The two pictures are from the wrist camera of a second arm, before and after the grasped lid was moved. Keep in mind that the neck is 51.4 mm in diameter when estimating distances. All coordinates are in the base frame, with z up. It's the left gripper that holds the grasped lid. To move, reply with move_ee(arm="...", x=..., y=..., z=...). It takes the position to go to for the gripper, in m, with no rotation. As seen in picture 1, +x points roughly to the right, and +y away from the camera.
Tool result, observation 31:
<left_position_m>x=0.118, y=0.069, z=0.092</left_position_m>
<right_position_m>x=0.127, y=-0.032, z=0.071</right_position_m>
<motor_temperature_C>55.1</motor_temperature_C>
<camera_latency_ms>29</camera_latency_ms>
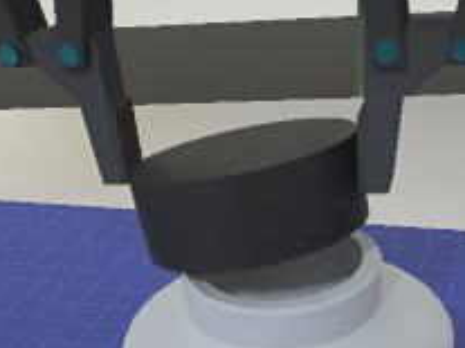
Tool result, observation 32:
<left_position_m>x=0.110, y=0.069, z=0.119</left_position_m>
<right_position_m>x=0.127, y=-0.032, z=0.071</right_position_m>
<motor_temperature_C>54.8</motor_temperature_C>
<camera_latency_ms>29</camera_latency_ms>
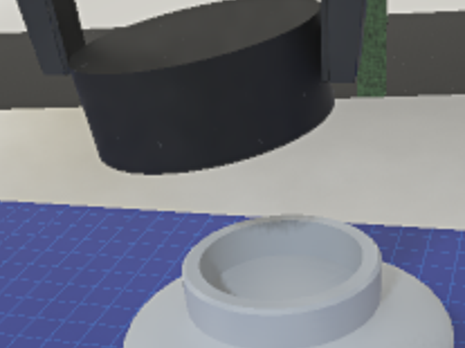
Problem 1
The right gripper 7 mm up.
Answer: move_ee(arm="right", x=0.127, y=-0.032, z=0.078)
